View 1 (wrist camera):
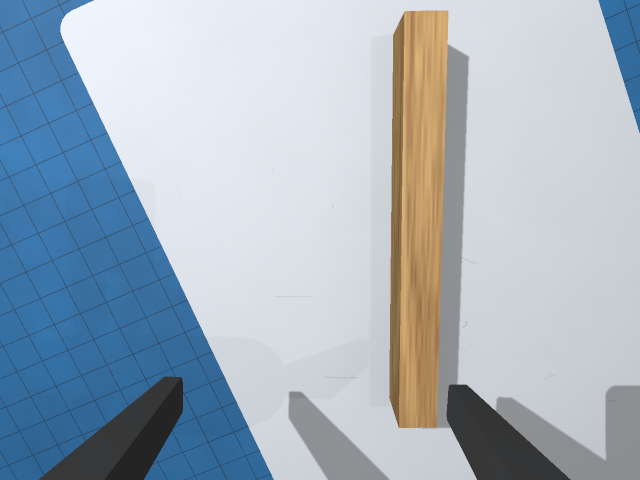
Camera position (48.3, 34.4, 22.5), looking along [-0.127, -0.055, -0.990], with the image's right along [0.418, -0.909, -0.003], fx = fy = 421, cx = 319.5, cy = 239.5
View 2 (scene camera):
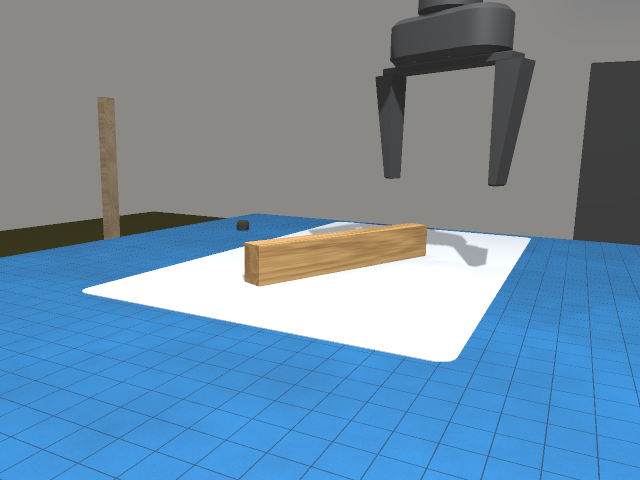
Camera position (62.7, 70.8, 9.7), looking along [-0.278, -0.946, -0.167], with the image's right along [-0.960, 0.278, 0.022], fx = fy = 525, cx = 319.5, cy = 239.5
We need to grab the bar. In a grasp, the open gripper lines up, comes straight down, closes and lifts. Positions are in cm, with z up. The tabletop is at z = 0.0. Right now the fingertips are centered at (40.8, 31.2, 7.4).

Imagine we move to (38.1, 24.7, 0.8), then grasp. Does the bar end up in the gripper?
No.

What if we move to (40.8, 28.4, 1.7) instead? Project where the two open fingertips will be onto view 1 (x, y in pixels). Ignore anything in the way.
(268, 359) and (463, 365)

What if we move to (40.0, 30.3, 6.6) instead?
(205, 407) and (454, 414)

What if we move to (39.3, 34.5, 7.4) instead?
(89, 393) and (354, 400)

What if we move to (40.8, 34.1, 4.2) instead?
(148, 333) and (370, 339)

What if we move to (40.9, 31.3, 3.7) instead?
(208, 350) and (423, 356)

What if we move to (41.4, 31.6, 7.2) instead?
(181, 372) and (444, 379)
